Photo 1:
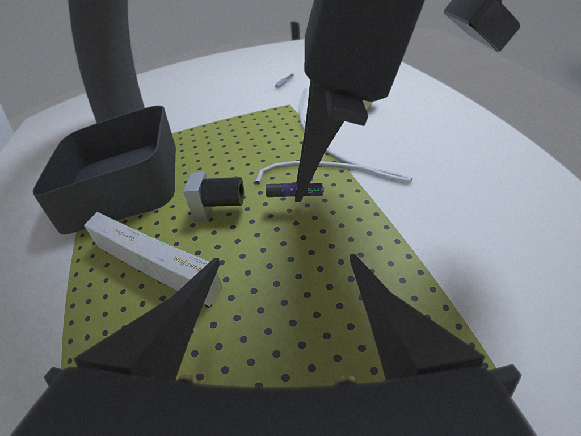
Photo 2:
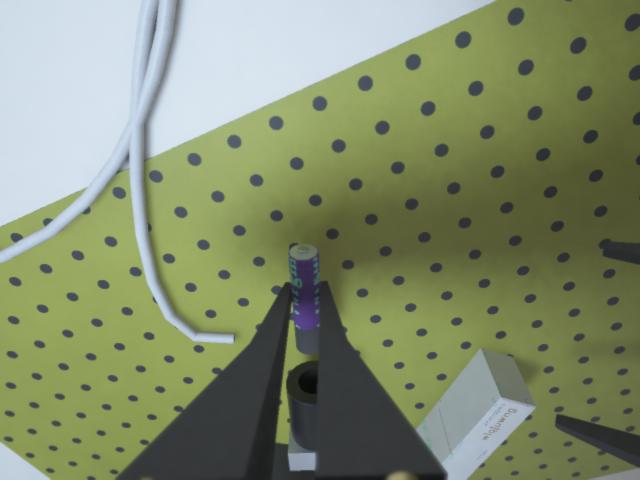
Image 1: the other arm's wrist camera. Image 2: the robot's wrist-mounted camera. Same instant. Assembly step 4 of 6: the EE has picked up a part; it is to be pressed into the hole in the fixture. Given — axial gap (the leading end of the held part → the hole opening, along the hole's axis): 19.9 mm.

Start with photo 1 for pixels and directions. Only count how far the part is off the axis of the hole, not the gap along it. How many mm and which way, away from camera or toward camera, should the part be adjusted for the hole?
0.8 mm toward the camera.

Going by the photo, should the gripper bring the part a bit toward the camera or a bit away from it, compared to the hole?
A bit toward the camera, 0.8 mm.

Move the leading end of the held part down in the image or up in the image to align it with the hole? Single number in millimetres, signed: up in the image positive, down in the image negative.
0.1

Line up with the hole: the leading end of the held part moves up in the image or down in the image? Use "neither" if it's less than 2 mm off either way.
neither

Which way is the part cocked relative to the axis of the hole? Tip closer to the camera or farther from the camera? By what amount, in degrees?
0°
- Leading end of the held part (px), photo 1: (266, 190)
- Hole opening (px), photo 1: (241, 191)
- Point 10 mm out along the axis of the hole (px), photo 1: (253, 190)
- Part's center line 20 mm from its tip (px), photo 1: (291, 189)
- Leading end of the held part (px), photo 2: (309, 345)
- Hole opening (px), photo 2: (313, 381)
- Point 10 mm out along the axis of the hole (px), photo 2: (312, 364)
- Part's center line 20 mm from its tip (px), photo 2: (307, 305)
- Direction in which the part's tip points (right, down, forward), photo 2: [0.03, 0.85, 0.52]
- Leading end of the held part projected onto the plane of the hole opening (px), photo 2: (312, 380)
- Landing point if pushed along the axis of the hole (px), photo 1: (241, 191)

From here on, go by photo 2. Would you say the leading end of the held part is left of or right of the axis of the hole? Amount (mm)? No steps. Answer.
0.5 mm left

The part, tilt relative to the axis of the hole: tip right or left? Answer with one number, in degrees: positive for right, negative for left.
0
